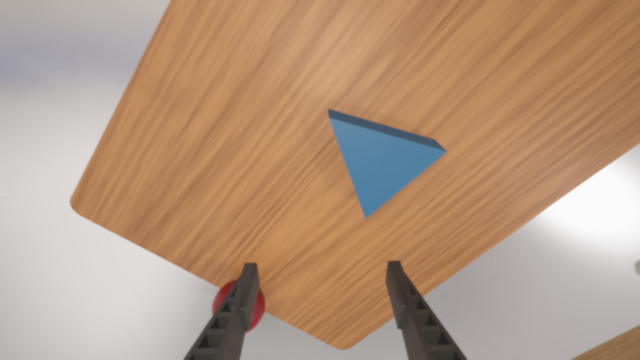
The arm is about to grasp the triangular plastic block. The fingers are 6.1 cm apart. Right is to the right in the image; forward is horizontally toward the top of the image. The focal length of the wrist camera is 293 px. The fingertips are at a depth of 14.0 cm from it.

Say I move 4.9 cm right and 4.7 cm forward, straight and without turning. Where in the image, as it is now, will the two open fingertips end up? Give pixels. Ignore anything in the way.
(369, 186) and (520, 184)

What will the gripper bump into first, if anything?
Nothing
